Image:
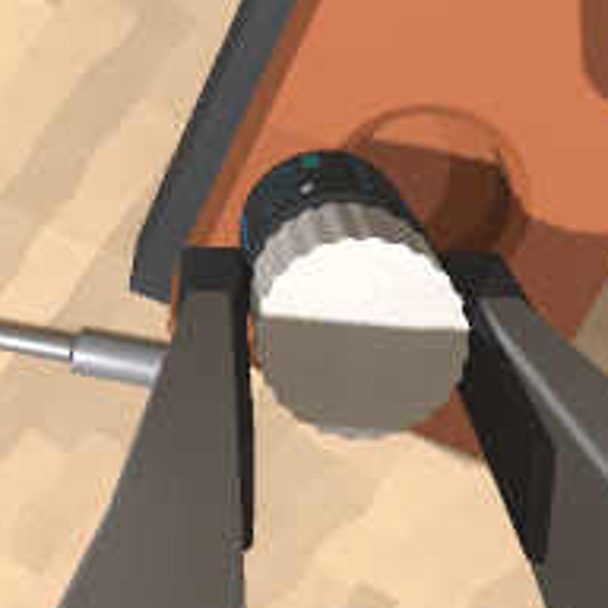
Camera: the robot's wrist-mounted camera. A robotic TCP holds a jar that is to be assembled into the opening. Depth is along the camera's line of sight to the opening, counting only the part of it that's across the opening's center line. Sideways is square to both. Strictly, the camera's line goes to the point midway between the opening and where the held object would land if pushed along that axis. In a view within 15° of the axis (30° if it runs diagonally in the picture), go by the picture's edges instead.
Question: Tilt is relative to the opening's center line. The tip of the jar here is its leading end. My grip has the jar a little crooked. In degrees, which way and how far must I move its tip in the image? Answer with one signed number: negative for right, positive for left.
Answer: -3°
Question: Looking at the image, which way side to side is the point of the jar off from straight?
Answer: Left
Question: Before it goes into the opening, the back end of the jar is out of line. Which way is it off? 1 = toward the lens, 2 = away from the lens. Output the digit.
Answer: 1
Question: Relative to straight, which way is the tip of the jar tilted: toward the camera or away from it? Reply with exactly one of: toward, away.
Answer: away
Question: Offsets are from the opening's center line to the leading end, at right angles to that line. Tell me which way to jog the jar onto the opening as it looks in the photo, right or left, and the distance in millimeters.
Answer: Right, 13.2 millimeters
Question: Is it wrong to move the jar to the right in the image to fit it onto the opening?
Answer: No
